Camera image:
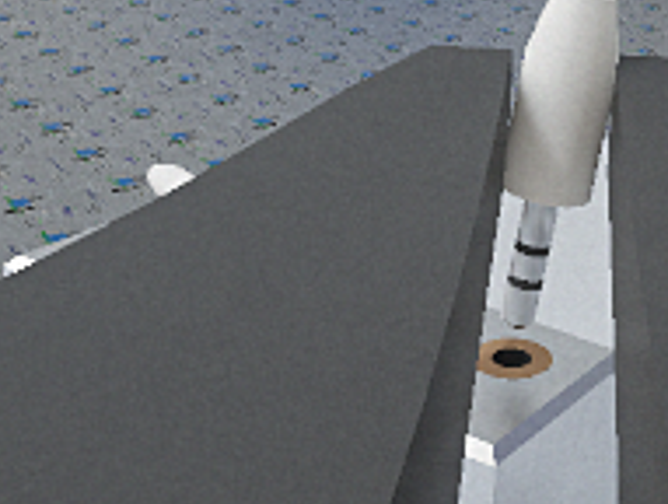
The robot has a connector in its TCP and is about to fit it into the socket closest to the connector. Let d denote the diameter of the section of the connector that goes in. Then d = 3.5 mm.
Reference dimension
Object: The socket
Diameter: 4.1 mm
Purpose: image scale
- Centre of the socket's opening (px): (511, 358)
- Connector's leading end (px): (516, 323)
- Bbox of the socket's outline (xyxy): [491, 348, 531, 368]
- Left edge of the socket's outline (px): (491, 357)
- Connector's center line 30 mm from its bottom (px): (577, 33)
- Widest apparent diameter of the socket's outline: 40 px
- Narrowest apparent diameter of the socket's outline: 20 px
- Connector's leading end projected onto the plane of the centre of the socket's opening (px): (514, 363)
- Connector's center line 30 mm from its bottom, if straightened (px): (530, 32)
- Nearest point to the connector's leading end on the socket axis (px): (513, 318)

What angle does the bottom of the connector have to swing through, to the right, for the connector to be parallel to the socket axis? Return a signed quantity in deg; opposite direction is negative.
8.8

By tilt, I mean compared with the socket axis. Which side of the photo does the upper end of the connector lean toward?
The right.

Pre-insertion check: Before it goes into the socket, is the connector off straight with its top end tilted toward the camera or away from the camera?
Its top end is tilted 3.4° away from the camera.

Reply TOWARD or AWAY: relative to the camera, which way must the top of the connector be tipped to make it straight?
TOWARD
